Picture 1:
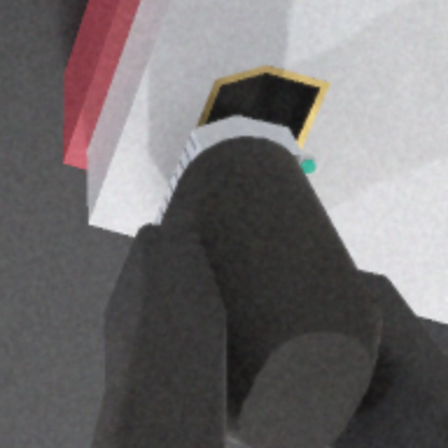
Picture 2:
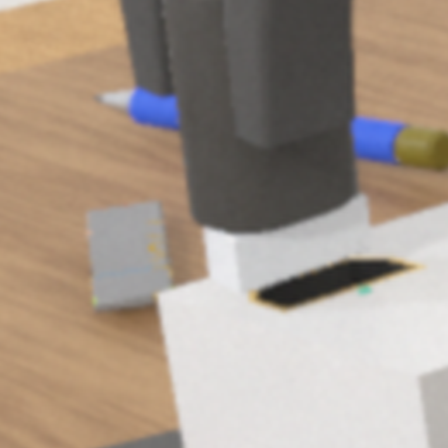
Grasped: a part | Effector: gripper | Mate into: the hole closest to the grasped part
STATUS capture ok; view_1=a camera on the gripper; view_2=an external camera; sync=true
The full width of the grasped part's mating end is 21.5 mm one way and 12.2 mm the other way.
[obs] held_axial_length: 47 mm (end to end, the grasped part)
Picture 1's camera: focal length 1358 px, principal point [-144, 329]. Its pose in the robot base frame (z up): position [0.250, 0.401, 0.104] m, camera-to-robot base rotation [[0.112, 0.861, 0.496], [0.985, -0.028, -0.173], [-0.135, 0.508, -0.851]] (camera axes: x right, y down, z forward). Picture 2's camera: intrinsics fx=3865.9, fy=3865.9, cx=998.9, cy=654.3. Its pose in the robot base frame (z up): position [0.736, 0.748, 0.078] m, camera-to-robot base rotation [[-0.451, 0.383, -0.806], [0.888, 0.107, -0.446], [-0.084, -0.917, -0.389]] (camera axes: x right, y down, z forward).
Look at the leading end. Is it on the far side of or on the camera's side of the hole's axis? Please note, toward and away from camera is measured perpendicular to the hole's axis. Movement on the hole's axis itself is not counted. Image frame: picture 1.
Far side
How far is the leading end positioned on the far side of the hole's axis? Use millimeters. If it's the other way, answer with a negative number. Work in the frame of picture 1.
2.6
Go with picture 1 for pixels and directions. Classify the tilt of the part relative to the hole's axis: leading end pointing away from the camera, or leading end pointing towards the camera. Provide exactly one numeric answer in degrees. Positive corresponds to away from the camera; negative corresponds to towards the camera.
-6
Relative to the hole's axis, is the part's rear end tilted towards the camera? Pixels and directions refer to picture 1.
No
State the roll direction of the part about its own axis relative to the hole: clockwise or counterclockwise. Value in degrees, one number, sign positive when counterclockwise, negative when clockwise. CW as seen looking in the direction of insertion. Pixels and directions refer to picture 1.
0
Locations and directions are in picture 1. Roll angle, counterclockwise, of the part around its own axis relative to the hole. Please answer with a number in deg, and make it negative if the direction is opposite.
0
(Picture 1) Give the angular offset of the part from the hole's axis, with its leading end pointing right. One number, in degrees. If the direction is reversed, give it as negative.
-5
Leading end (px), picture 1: [214, 186]
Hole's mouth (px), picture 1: [244, 148]
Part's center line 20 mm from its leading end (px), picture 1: [247, 263]
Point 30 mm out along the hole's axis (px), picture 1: [271, 248]
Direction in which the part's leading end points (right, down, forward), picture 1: [0.01, -0.56, 0.83]
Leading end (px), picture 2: [281, 259]
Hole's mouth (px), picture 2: [327, 280]
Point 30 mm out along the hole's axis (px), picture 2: [293, 69]
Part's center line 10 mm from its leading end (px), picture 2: [274, 192]
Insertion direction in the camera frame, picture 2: [0.08, 0.92, 0.39]
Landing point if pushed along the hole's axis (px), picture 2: [286, 287]
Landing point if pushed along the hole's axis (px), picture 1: [211, 174]
